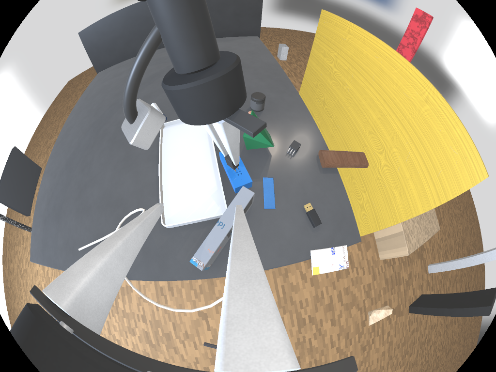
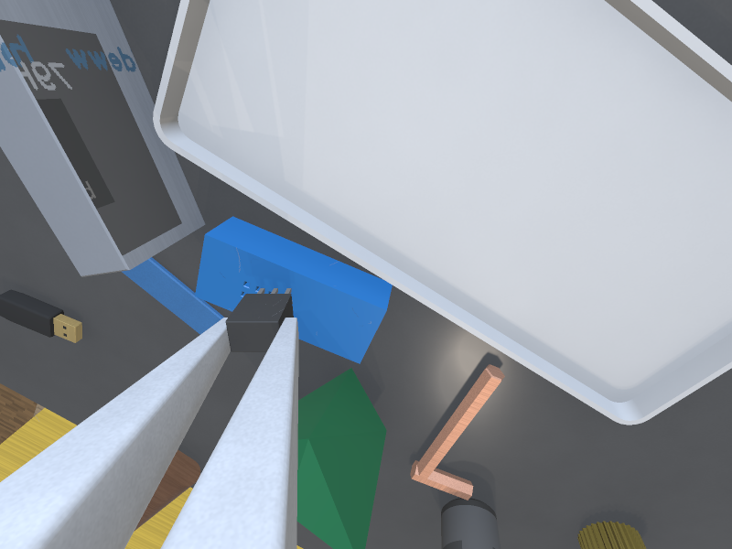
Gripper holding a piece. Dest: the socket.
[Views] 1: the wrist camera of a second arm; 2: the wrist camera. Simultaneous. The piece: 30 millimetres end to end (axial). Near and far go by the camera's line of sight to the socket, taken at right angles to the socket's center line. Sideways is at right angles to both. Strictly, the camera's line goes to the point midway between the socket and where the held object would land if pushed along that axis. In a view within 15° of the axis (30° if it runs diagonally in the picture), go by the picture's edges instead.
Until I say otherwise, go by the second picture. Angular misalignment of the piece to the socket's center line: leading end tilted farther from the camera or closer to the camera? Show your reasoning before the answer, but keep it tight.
If it were straight, the piece would be seen about 38° from end-on
It's seen about 29° from end-on
Its tail end leans 38 - 29 = 9° closer to the camera, so its leading end points farther from the camera
So: Farther

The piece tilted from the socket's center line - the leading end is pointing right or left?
Left

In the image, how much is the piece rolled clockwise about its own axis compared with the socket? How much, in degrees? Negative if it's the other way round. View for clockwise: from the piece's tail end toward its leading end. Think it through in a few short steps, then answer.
Across its leading end, its midline runs from (261, 295) to (291, 295)
Matched to the socket, that would run from (262, 290) to (291, 300)
So it's rolled about 22° counterclockwise
So: -22

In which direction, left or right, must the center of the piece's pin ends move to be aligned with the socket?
Left

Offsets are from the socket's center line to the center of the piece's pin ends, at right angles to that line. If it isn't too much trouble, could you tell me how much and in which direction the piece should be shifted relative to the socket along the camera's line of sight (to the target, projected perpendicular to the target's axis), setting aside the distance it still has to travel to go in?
6.3 mm away from the camera

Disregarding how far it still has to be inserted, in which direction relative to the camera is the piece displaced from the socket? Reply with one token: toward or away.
toward

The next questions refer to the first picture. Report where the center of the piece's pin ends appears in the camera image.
(234, 168)

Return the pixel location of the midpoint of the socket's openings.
(238, 171)

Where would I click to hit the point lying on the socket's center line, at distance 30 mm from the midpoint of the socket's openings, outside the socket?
(238, 161)

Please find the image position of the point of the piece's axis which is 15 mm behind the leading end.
(232, 163)

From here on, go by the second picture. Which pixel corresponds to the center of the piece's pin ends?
(276, 295)

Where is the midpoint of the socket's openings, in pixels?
(257, 294)

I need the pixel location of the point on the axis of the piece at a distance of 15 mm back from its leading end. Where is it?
(266, 314)

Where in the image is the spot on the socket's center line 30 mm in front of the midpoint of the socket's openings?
(217, 341)

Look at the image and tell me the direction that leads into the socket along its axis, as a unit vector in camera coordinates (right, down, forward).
[0.15, -0.46, 0.87]

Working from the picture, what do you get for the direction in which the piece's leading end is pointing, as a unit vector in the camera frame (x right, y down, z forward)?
[0.00, -0.39, 0.92]

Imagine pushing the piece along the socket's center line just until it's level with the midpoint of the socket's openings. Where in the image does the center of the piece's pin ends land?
(278, 294)

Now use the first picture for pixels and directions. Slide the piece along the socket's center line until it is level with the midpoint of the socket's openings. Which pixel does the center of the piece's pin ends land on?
(234, 168)
